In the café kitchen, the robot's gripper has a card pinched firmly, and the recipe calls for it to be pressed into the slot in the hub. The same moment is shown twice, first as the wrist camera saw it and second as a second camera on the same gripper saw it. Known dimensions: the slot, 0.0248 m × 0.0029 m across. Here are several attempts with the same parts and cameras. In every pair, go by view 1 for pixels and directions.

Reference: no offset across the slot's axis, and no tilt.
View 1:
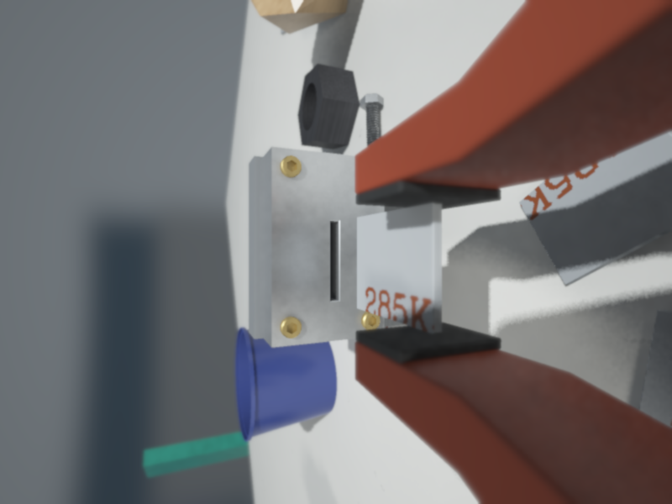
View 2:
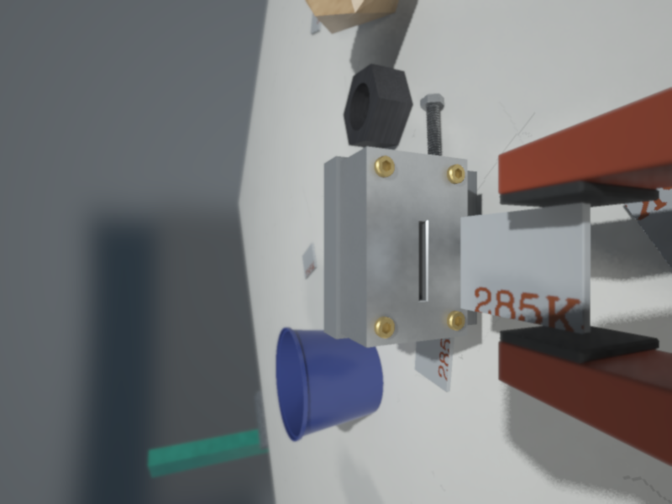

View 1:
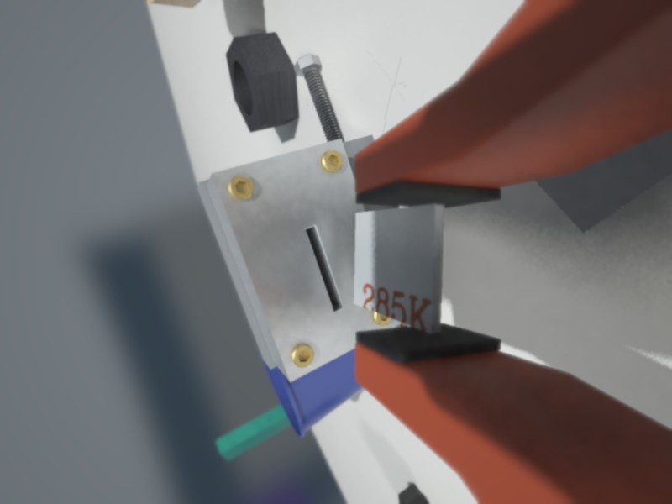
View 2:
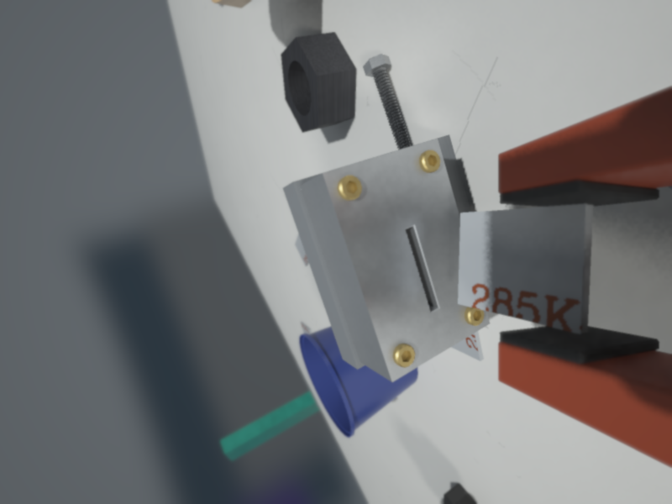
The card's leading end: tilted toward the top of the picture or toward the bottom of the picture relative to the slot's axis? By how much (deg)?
2.3 degrees up
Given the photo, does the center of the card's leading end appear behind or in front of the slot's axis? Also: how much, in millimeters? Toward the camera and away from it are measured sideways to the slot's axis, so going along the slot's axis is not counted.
5.8 mm behind
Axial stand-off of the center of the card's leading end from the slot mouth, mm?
8.5 mm

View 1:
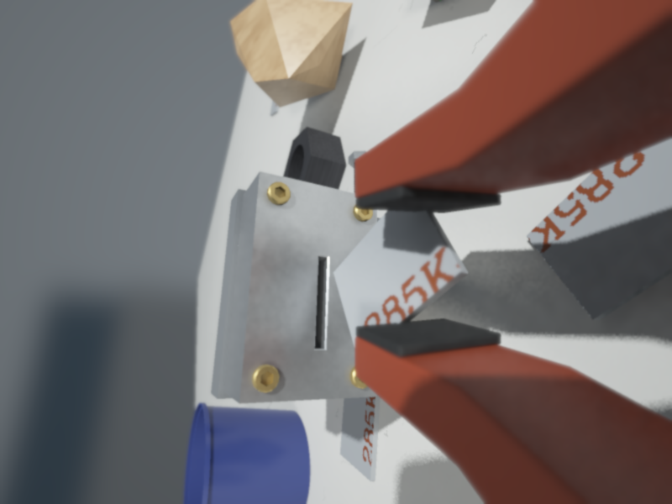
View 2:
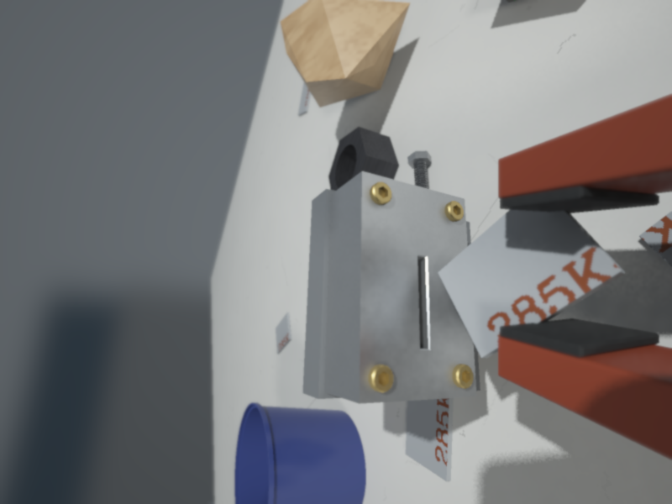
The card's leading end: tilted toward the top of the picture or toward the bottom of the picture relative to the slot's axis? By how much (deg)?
27.4 degrees down
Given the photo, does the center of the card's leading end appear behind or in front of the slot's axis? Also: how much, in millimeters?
1.3 mm behind
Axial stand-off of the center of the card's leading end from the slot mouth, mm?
10.8 mm
